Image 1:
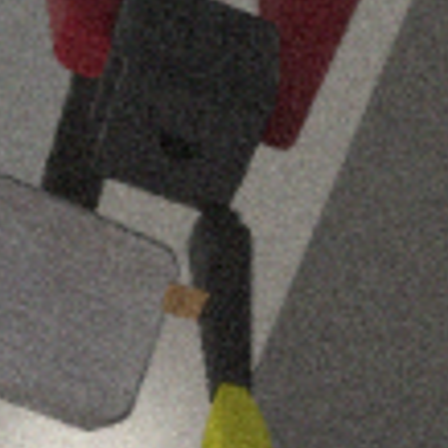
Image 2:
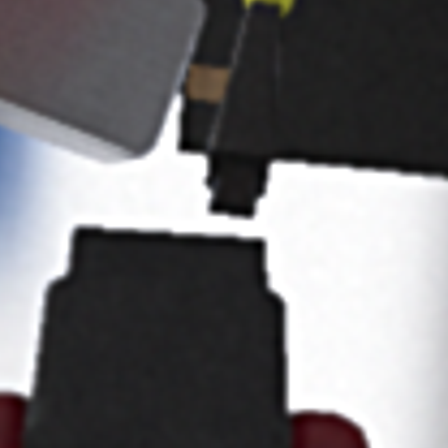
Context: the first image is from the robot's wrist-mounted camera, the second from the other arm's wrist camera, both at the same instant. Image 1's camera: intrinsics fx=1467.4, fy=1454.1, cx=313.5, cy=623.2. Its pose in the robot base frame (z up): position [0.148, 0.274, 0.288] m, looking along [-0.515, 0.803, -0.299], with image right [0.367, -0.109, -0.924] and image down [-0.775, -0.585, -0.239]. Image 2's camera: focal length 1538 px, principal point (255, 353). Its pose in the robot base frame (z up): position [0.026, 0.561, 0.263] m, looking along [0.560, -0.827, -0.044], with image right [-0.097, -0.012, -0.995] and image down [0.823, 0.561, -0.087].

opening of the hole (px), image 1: (177, 148)
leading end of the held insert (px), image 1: (216, 212)
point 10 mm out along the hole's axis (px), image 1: (171, 193)
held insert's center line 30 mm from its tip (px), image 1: (230, 383)
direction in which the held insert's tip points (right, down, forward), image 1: [-0.09, -0.76, 0.65]
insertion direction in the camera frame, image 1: [0.00, -0.74, 0.68]
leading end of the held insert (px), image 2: (231, 211)
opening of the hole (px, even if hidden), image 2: (167, 287)
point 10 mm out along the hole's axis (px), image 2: (172, 211)
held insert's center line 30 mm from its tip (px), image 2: (263, 23)
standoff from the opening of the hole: 10.7 mm
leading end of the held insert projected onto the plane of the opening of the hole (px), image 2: (229, 293)
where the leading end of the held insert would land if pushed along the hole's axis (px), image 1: (221, 163)
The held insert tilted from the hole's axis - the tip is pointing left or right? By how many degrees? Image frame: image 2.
left, 5.7 degrees
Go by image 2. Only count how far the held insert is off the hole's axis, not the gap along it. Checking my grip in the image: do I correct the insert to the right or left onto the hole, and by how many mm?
Left, 5.4 mm
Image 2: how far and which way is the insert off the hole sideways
5.4 mm right
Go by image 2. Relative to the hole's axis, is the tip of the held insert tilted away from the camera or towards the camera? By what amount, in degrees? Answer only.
towards, 0.2 degrees
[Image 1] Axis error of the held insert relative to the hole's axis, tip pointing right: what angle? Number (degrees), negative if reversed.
-5.5
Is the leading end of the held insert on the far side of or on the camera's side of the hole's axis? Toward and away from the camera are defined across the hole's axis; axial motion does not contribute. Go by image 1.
far side
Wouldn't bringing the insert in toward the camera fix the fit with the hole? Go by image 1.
Yes
